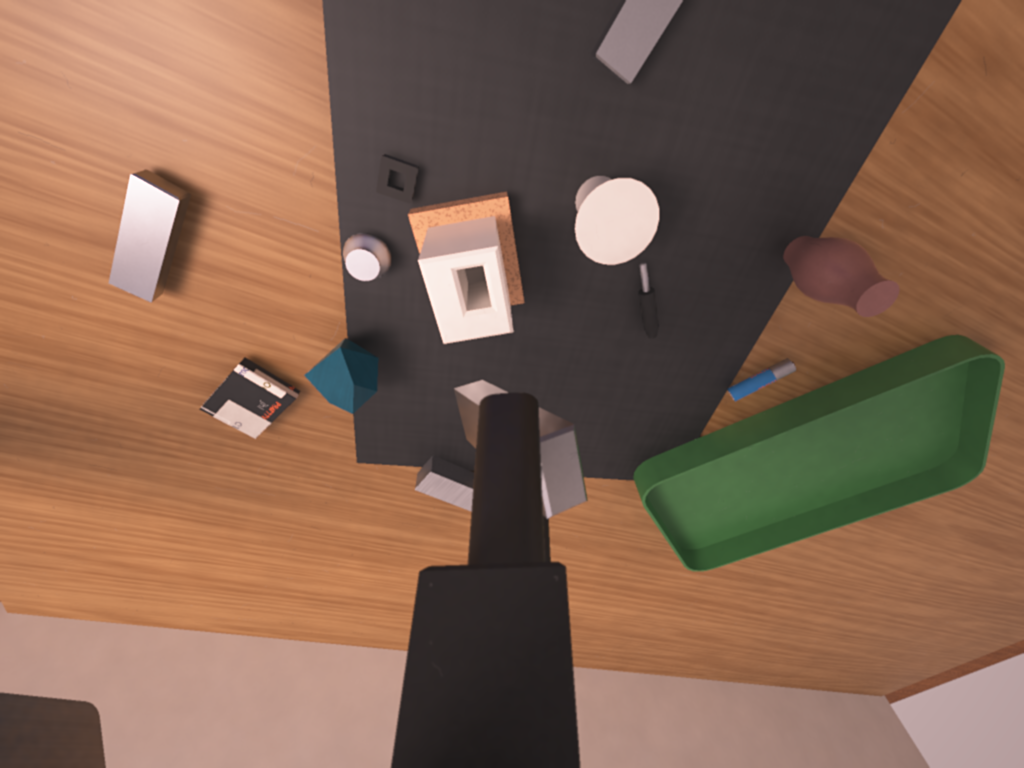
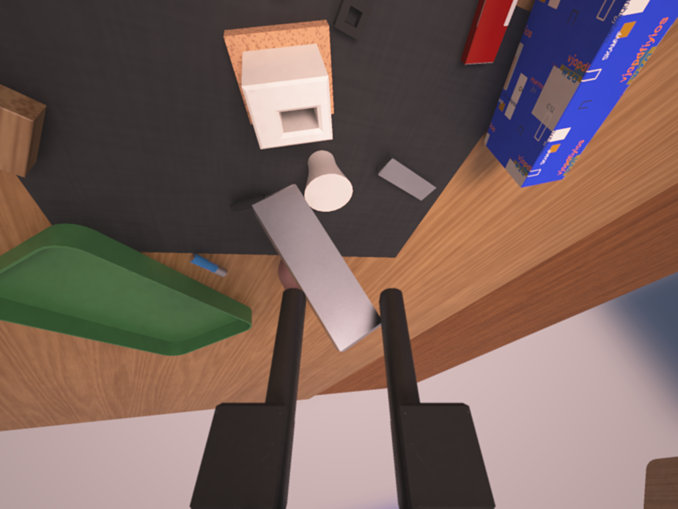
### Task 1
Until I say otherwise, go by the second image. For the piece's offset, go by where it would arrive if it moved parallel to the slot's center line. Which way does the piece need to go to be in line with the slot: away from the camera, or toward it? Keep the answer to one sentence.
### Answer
It needs to go away from the camera.
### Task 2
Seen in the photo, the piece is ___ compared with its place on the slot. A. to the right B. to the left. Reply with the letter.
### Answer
B
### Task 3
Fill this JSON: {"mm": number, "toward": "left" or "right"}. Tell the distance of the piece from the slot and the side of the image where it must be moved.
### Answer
{"mm": 16.9, "toward": "right"}
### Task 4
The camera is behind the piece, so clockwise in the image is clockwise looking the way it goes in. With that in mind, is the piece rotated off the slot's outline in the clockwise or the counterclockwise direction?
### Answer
It's rotated off in the clockwise direction.
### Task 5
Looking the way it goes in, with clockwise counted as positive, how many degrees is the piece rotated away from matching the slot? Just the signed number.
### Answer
+3
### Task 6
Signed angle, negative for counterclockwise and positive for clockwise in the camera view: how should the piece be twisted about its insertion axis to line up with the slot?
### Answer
-3°
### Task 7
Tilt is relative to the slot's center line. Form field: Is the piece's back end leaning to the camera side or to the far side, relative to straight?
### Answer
The back end leans 24° to the far side.
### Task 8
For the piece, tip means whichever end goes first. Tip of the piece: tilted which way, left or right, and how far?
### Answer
23° to the left
